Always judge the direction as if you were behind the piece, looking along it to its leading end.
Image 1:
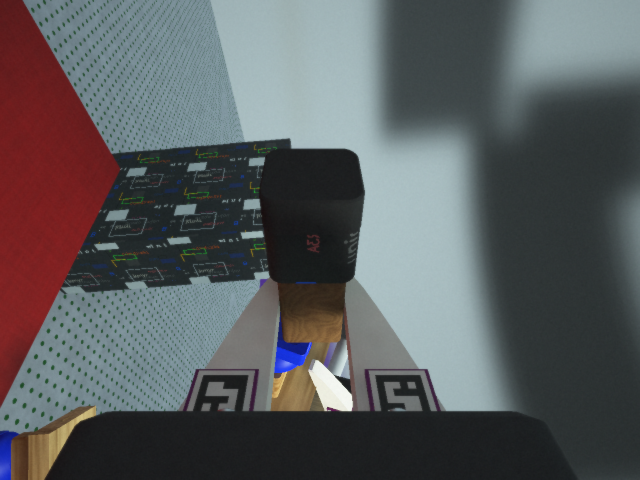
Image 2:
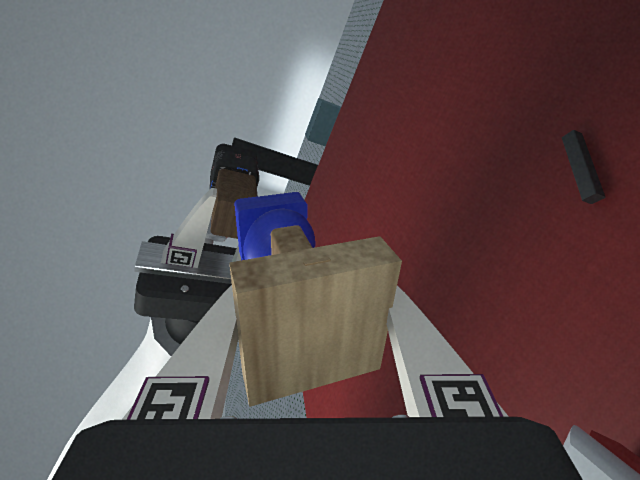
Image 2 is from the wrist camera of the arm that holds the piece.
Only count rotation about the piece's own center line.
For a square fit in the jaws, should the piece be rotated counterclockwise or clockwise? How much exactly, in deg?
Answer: counterclockwise, 2°
